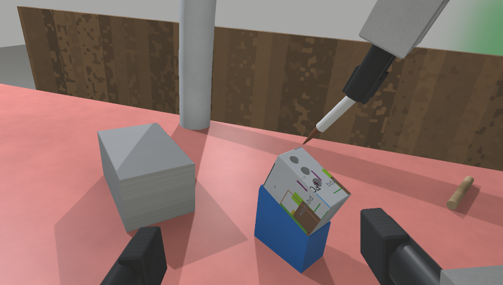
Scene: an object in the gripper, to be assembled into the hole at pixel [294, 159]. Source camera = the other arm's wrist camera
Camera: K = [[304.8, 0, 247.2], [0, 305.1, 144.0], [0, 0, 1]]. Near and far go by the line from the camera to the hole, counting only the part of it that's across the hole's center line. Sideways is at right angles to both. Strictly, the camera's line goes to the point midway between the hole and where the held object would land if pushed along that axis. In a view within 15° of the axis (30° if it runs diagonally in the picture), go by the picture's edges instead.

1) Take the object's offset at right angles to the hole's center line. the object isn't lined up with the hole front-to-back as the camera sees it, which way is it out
forward, toward the camera

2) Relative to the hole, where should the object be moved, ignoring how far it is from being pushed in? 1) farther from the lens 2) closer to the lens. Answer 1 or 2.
1

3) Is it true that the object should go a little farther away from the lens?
Yes

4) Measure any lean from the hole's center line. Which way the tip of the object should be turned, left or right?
It should be turned to the right.

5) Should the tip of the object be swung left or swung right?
It should be swung right.
